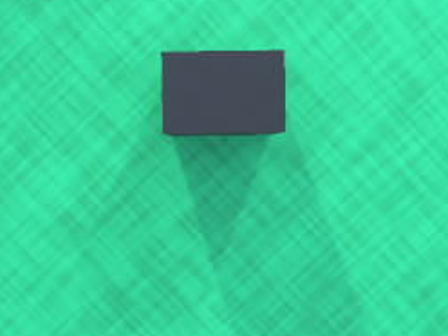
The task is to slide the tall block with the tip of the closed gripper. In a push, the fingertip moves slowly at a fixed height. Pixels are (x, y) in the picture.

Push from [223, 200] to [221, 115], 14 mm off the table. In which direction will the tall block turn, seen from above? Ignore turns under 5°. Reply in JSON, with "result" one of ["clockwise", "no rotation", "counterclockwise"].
{"result": "no rotation"}
